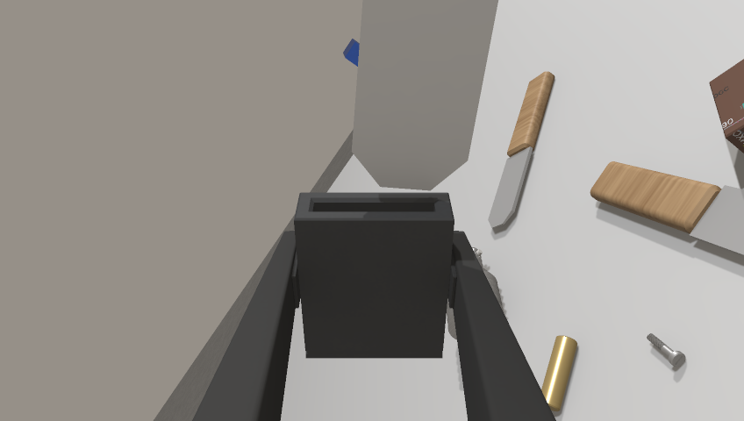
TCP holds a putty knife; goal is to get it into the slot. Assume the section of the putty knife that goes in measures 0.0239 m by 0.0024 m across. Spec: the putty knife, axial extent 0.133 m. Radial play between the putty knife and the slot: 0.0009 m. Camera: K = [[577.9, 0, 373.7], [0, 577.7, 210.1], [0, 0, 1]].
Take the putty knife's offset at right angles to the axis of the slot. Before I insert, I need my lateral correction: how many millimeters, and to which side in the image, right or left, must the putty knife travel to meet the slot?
6.5 mm, left
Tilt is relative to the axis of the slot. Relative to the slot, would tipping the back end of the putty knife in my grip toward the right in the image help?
No
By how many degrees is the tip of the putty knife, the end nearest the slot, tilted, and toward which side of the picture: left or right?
5.0° to the left
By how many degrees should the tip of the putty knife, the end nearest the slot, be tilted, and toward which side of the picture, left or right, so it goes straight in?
5.0° to the right
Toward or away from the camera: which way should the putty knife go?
Toward the camera
